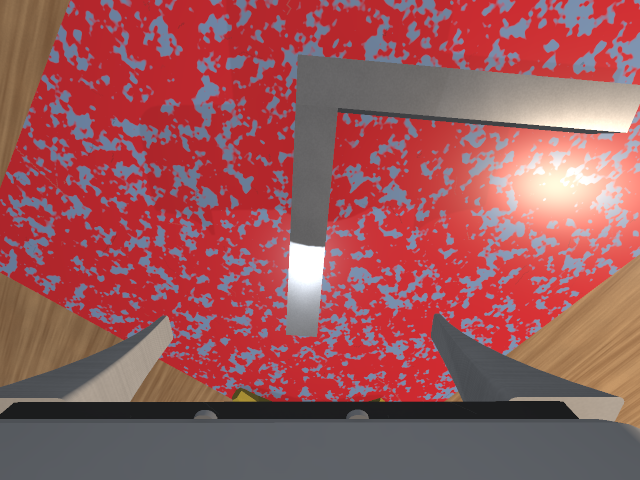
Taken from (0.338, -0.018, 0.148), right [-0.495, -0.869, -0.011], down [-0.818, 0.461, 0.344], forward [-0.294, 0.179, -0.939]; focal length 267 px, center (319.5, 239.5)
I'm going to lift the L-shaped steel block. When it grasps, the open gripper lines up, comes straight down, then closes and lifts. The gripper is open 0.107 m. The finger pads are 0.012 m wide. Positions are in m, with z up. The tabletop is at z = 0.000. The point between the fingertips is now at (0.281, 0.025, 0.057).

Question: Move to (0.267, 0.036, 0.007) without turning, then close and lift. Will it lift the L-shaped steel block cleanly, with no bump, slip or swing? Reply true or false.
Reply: false

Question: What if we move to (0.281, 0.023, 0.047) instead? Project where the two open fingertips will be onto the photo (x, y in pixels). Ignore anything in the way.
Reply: (187, 309) and (428, 307)

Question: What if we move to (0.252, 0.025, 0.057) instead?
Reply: (215, 374) and (458, 373)

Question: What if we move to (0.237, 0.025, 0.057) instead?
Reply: (233, 395) and (468, 395)

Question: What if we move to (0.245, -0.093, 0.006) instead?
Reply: (427, 227) and (624, 225)

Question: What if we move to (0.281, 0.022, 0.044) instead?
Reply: (192, 304) and (427, 302)

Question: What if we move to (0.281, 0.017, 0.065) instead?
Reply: (176, 330) and (458, 329)
